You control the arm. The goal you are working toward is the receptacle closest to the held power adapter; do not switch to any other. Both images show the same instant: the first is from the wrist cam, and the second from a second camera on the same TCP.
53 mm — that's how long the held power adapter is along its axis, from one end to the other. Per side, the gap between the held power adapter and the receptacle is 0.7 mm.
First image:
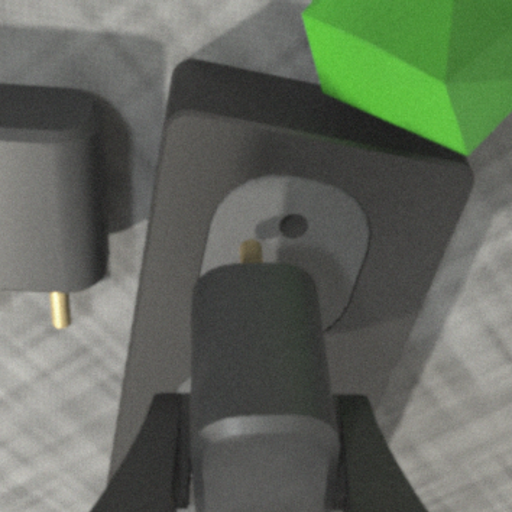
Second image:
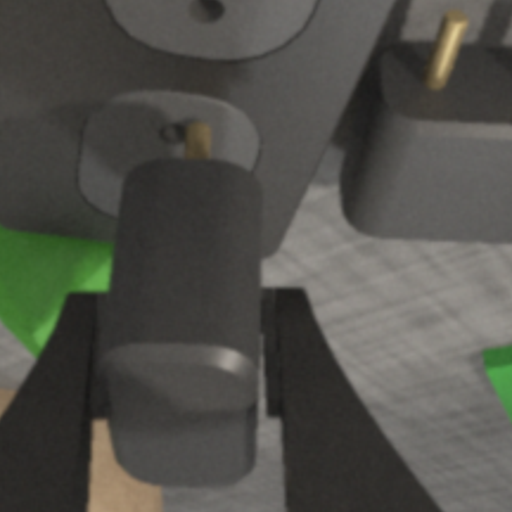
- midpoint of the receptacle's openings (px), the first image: (282, 265)
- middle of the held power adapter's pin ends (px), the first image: (250, 282)
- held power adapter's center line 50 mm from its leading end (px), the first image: (263, 488)
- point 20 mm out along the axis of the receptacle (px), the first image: (287, 327)
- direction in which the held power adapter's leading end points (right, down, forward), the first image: [-0.05, -0.72, 0.69]
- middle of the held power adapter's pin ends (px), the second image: (200, 167)
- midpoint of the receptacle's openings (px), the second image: (166, 166)
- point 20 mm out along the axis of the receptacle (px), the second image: (161, 257)
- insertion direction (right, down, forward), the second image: [0.03, -0.84, 0.55]
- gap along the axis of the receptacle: 2.3 mm
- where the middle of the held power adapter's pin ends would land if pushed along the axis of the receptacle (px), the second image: (200, 157)
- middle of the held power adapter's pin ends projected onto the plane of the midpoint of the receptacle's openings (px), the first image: (250, 276)
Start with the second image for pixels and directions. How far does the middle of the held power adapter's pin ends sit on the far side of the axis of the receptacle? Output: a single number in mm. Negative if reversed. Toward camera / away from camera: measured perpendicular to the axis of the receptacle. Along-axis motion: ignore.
-3.1
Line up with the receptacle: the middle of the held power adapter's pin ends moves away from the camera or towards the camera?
away
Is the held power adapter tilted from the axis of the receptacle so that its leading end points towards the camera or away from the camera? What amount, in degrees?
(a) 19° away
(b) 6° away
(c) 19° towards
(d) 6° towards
b
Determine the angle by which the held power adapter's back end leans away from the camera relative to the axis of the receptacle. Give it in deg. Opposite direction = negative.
-6
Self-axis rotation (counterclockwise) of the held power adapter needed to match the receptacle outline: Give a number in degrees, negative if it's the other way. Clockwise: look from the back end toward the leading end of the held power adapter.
-12
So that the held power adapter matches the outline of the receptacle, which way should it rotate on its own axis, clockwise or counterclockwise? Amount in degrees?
clockwise, 12°
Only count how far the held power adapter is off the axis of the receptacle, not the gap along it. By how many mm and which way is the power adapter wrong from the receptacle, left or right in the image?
6.3 mm right
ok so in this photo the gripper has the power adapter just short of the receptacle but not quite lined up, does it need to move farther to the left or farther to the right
farther to the left
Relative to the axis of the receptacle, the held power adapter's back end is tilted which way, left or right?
left
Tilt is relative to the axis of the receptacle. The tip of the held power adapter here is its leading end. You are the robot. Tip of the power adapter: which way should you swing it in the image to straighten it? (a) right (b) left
b
